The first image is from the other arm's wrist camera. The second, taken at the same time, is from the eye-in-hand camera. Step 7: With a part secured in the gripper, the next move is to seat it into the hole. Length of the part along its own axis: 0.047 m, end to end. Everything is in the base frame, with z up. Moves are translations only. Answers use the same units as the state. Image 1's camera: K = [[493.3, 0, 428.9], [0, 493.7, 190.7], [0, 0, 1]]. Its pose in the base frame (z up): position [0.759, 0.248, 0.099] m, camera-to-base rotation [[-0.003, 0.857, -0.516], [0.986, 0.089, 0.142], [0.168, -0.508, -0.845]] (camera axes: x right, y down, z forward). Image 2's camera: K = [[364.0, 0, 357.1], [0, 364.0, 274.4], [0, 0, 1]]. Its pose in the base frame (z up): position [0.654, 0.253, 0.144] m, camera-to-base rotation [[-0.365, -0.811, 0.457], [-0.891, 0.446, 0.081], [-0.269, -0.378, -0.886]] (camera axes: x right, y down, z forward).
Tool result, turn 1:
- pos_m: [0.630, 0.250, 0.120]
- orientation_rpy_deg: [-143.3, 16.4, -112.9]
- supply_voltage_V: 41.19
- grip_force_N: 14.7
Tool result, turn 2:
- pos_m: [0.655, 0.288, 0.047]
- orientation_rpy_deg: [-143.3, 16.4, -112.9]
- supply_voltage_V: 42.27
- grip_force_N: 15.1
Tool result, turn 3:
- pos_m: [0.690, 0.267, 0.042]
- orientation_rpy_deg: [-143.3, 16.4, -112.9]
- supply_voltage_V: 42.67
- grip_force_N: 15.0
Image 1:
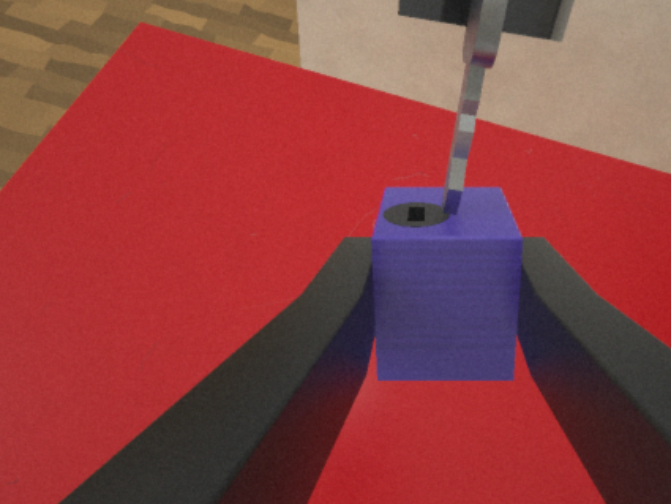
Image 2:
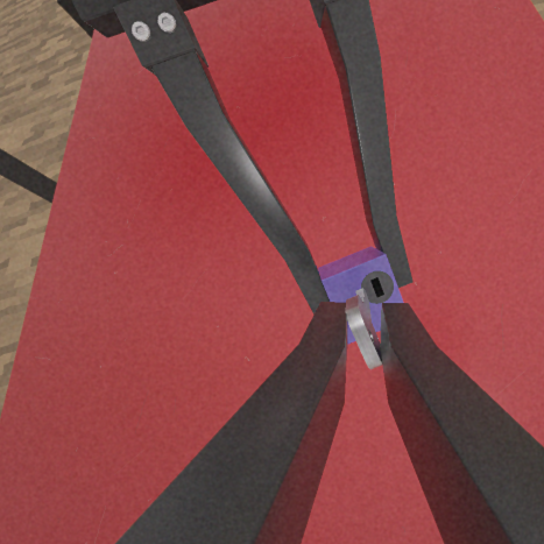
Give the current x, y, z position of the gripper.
[0.690, 0.267, 0.042]
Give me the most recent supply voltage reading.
42.67 V
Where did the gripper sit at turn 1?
[0.630, 0.250, 0.120]
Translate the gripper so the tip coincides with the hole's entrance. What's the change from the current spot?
[0.000, -0.006, -0.002]
